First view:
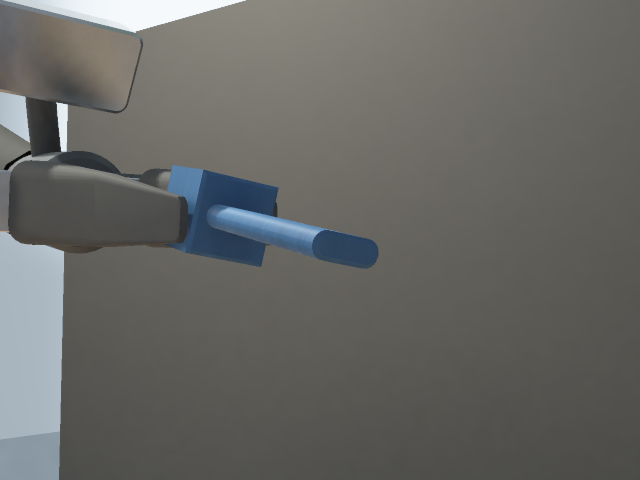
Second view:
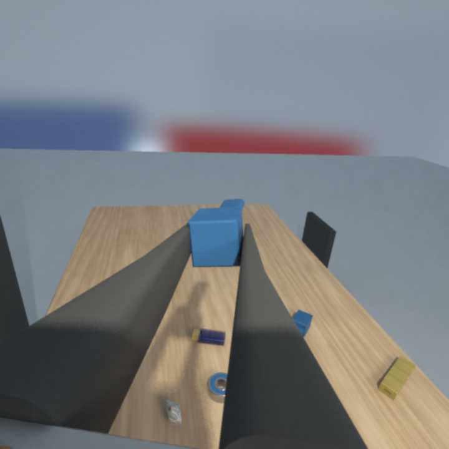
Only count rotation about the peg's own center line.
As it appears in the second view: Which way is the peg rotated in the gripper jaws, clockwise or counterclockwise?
counterclockwise
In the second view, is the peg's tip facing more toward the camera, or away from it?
away
